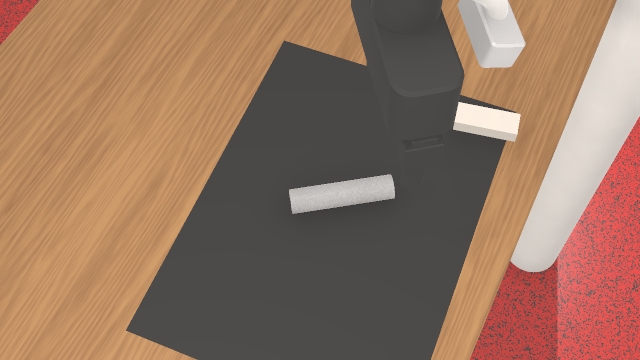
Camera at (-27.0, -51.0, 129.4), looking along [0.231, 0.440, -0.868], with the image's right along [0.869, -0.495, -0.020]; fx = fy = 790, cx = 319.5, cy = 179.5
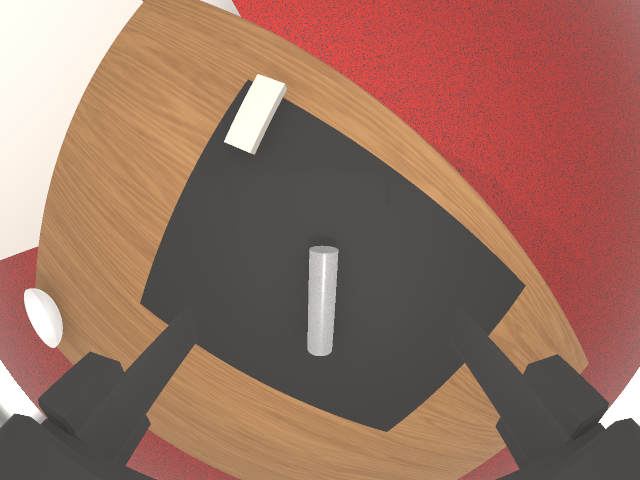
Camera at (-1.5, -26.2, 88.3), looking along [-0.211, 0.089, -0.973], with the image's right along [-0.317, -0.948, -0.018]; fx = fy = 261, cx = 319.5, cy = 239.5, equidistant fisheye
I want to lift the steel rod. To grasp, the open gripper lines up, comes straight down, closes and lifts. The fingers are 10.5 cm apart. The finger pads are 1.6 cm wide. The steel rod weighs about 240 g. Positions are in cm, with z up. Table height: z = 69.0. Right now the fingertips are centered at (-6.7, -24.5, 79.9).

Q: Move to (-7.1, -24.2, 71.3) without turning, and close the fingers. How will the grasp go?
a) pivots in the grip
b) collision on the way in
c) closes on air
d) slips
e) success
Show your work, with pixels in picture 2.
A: Open fingertips: (248, 266) and (396, 267)
Their height above the table: 2.3 cm
Way in: clear.
Between the pads: nothing. They close 0.2 cm short of it.
Answer: c

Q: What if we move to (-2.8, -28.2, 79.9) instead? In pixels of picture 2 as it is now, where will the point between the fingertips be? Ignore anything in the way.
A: (396, 201)

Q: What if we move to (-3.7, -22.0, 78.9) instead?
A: (242, 270)
